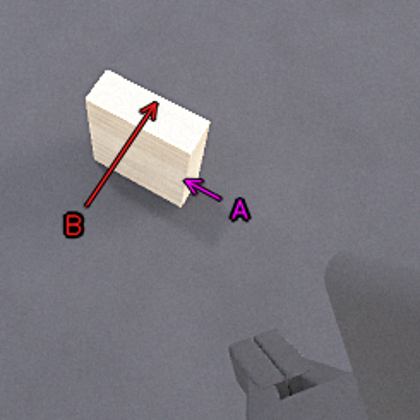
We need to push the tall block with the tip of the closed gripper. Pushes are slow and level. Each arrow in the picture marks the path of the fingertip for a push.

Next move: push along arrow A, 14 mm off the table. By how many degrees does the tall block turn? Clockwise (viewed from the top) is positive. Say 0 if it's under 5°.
0
